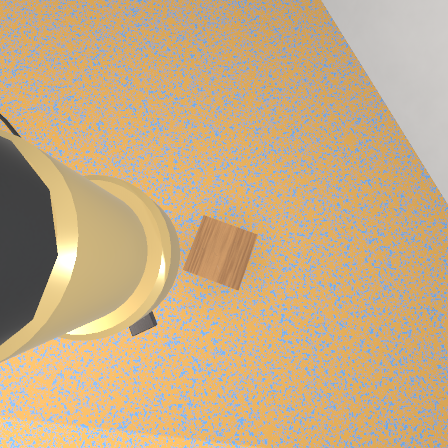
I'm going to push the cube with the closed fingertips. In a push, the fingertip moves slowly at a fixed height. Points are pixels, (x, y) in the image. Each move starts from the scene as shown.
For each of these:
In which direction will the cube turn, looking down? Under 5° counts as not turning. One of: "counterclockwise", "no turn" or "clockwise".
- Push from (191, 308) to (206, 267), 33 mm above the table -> clockwise
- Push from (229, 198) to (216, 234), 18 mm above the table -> counterclockwise
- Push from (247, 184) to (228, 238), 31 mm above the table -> no turn
